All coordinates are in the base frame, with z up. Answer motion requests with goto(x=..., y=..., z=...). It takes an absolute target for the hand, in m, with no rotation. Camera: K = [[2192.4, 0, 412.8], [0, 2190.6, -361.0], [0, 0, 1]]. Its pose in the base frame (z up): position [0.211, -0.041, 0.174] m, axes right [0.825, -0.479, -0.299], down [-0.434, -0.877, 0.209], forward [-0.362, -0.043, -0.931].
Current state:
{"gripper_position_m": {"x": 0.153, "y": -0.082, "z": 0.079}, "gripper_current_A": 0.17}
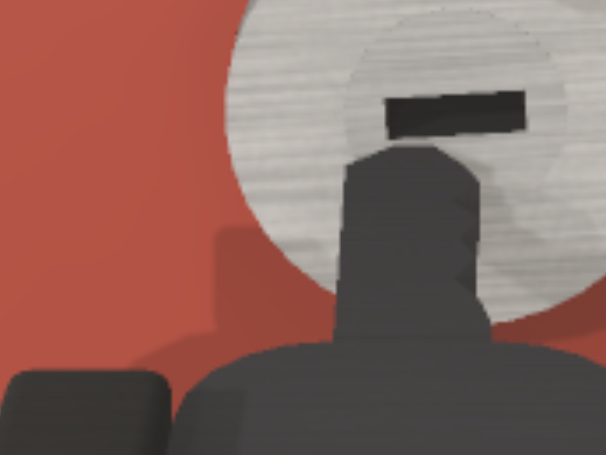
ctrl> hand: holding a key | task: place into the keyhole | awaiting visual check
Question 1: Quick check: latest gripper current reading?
0.17 A
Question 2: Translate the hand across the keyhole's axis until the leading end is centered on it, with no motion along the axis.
goto(x=0.157, y=-0.080, z=0.078)
